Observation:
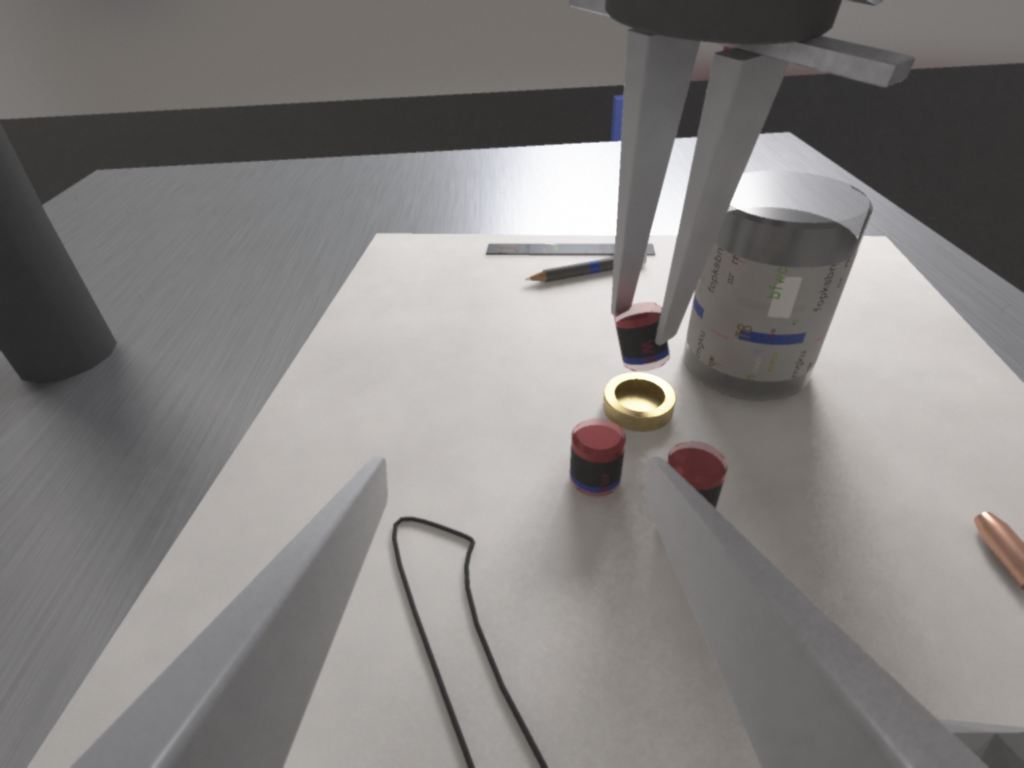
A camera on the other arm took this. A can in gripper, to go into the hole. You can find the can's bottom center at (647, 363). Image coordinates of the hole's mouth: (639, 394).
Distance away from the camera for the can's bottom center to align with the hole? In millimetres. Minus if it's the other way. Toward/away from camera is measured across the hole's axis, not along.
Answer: -6
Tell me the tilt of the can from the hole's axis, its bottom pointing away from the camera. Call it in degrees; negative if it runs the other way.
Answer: -14.2
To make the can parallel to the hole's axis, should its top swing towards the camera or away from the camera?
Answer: towards
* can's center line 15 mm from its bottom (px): (641, 335)
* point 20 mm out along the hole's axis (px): (644, 361)
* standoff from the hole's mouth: 15 mm
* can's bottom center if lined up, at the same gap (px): (642, 370)
